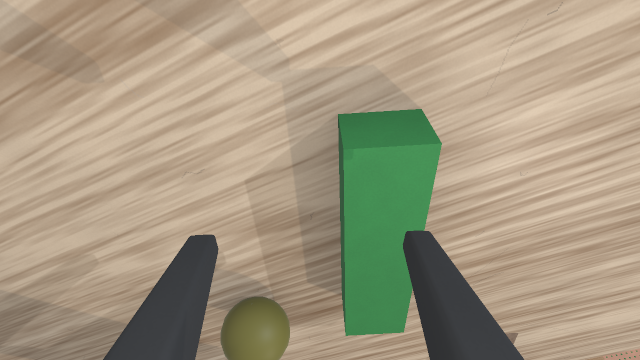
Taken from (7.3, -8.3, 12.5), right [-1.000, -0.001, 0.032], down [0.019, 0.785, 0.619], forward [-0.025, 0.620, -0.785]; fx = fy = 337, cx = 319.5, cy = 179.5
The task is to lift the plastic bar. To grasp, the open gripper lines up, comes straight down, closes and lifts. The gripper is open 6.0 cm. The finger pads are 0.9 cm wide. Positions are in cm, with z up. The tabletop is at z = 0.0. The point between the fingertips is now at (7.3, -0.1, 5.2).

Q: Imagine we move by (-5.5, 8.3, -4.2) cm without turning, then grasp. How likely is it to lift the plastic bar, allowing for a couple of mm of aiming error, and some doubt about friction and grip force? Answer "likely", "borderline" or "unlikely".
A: unlikely

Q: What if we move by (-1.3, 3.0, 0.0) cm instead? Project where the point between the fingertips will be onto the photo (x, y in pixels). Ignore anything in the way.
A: (347, 293)

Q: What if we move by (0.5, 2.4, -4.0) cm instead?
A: (301, 209)

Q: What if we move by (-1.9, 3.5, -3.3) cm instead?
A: (352, 235)

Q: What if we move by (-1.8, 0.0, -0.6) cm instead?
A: (366, 226)

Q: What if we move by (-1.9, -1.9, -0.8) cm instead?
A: (371, 176)
